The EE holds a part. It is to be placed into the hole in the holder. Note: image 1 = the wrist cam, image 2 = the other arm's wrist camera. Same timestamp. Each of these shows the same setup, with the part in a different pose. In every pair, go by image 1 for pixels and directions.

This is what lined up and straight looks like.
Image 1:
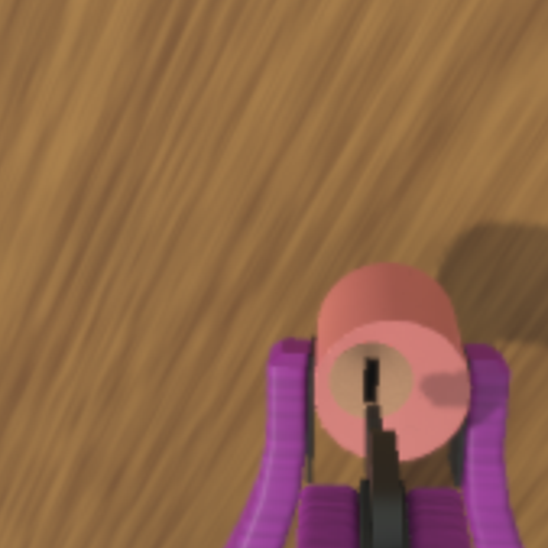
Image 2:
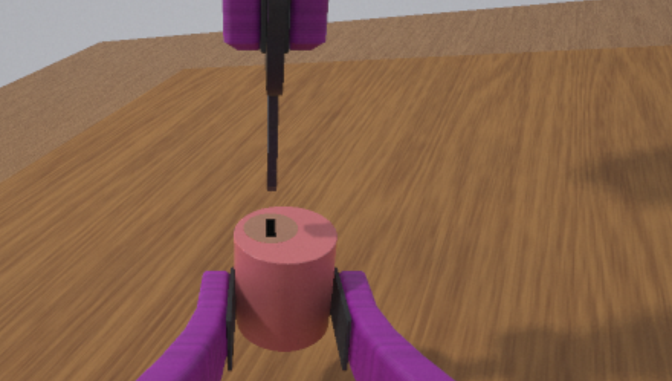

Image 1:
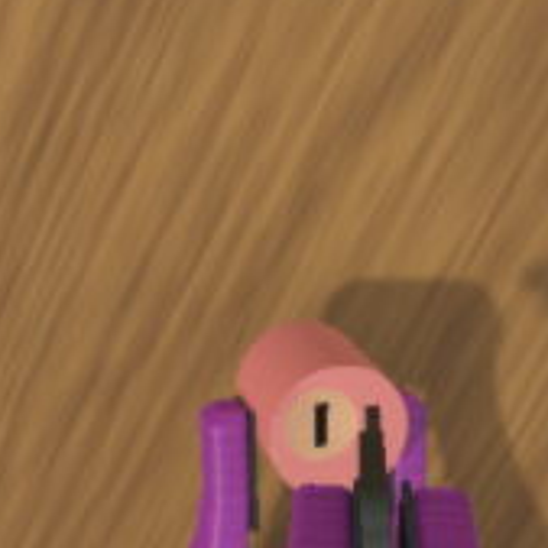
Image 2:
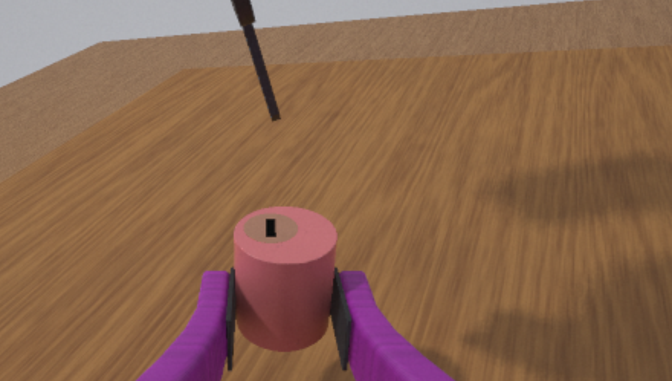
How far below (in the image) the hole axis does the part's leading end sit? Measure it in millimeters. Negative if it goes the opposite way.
-12

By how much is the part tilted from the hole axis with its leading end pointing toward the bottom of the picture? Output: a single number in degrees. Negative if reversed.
-5
